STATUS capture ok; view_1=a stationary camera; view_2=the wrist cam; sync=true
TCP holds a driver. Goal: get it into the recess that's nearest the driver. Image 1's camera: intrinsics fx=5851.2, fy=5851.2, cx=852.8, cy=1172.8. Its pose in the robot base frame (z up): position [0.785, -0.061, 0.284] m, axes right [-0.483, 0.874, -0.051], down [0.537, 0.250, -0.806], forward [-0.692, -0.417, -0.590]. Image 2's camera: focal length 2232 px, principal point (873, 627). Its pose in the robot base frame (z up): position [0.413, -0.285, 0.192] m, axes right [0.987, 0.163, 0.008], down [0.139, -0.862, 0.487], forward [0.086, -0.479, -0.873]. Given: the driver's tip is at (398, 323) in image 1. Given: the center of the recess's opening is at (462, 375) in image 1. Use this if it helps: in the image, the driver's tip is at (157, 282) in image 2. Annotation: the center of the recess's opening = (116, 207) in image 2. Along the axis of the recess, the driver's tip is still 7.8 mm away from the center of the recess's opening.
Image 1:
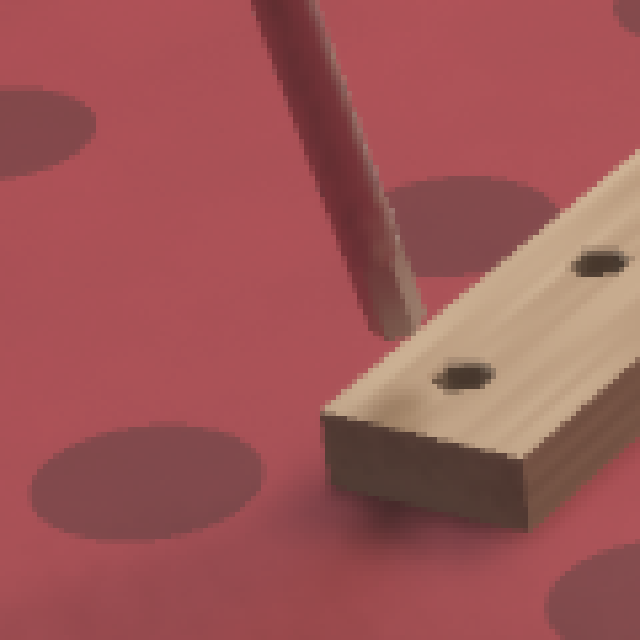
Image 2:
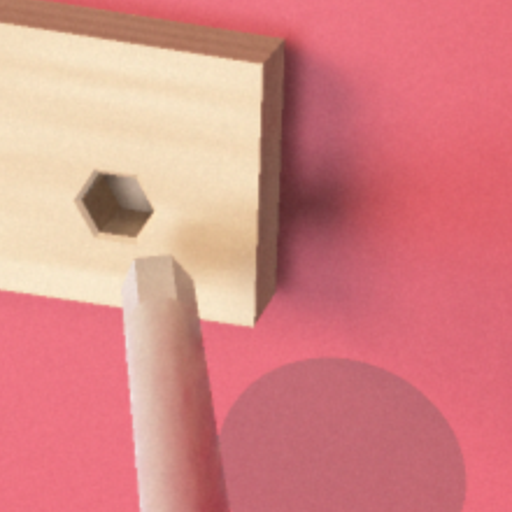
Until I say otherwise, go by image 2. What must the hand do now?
Swing the driver's rear end 17° to the left and 3° toward the top of the picture, pivoting on its tip. Twist it 10° clockwise, as seen from its rear end. Move the driver 5.0 mm to the left and 3.9 mm toward the top of the picture. Then slide it straight in.
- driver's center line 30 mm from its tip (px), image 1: (316, 93)
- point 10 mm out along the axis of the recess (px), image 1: (452, 285)
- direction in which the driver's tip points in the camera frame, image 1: [0.20, 0.61, 0.77]
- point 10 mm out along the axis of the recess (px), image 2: (80, 246)
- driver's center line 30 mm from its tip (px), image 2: (176, 442)
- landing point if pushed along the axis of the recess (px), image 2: (182, 250)
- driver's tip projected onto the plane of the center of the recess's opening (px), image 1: (406, 394)
